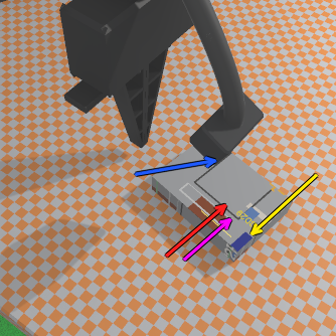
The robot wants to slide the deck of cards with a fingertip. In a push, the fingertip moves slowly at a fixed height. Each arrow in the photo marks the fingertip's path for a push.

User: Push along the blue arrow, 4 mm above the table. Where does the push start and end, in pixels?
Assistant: From (136, 174) to (214, 160)

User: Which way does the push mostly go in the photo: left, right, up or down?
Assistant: right

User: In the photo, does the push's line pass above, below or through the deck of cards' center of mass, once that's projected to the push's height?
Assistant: Above it

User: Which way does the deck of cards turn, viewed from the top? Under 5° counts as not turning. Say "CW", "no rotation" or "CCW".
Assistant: CW
